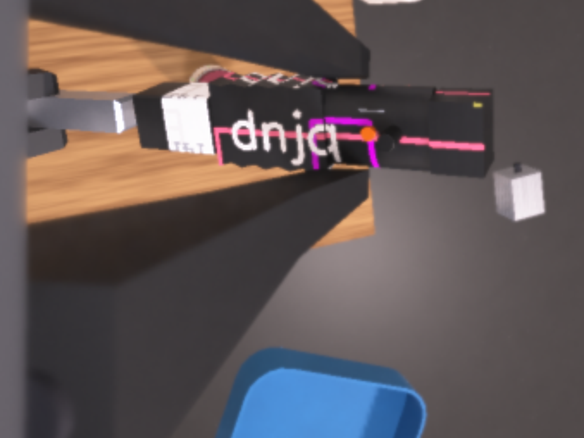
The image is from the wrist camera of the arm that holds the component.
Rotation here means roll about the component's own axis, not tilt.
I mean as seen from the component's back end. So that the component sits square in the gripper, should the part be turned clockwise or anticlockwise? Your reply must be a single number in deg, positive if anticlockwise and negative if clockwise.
-18
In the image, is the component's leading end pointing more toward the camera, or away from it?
away
